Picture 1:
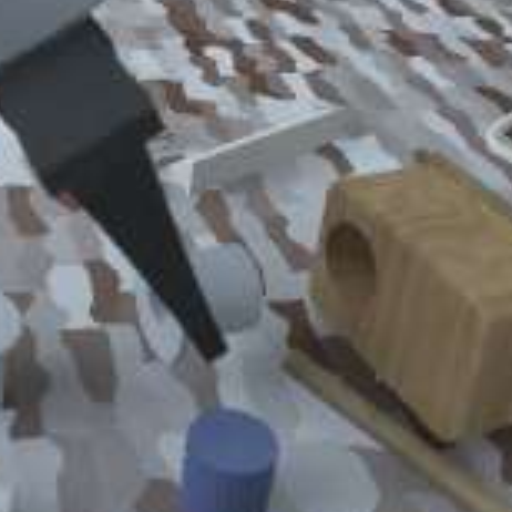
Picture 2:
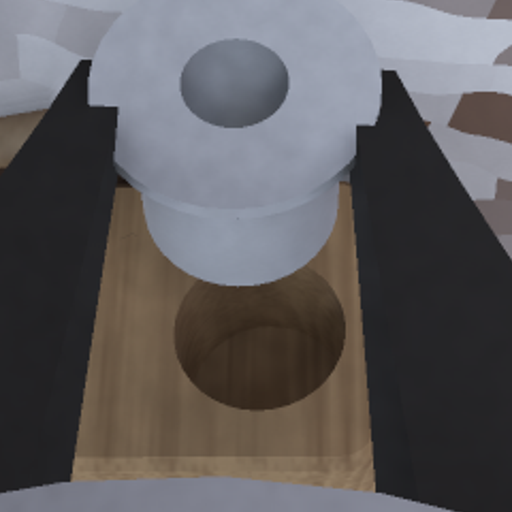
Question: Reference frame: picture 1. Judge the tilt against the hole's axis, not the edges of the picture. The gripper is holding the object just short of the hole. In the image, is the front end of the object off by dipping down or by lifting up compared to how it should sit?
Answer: down

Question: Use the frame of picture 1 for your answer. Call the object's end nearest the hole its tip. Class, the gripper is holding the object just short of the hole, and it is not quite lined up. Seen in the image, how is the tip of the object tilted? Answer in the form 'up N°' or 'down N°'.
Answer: down 2°

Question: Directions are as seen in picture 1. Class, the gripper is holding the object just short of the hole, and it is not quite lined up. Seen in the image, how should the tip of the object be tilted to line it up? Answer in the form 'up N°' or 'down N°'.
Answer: up 2°

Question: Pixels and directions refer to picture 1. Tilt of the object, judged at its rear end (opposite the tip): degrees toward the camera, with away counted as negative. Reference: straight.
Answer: -2°
